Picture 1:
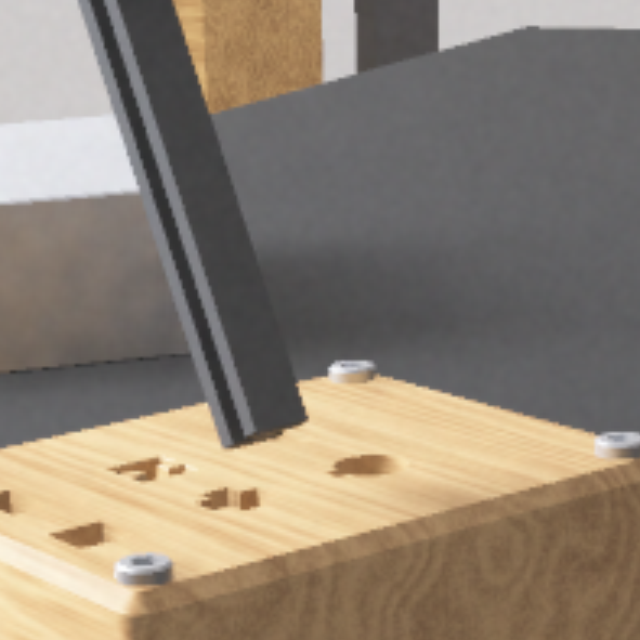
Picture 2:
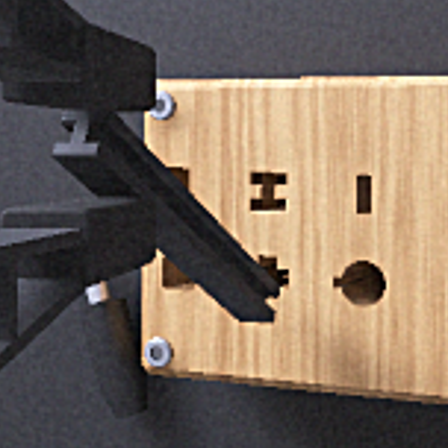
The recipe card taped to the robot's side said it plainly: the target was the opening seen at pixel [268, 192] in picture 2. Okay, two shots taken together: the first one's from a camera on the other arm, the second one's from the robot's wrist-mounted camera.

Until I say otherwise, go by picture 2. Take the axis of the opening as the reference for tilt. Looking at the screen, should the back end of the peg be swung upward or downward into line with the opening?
downward
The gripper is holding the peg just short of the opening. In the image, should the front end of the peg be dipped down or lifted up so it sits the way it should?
up
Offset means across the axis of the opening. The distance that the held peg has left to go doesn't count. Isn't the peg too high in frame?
No
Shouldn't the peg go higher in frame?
Yes
